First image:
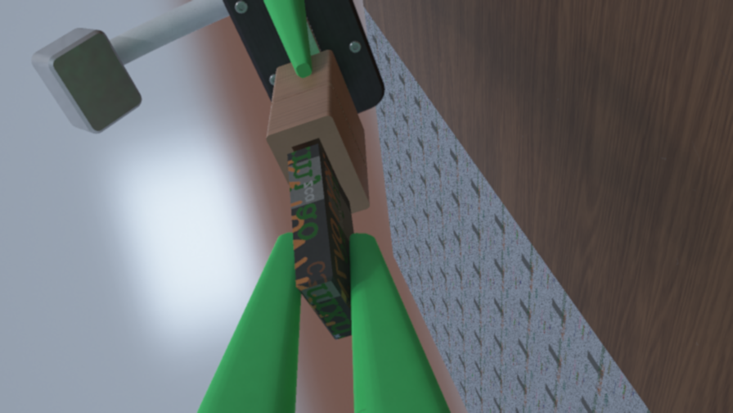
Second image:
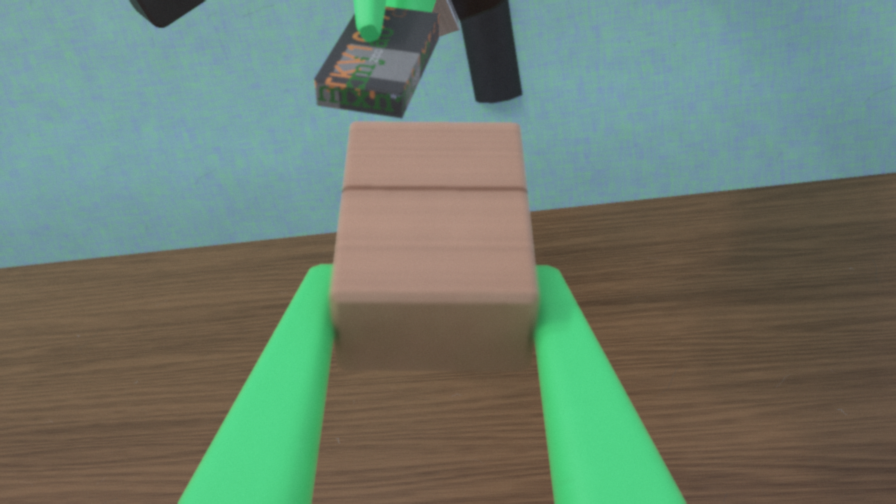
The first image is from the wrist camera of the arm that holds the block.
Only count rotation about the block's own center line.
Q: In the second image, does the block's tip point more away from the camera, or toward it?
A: Toward
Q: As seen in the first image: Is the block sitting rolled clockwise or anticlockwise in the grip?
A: Anticlockwise
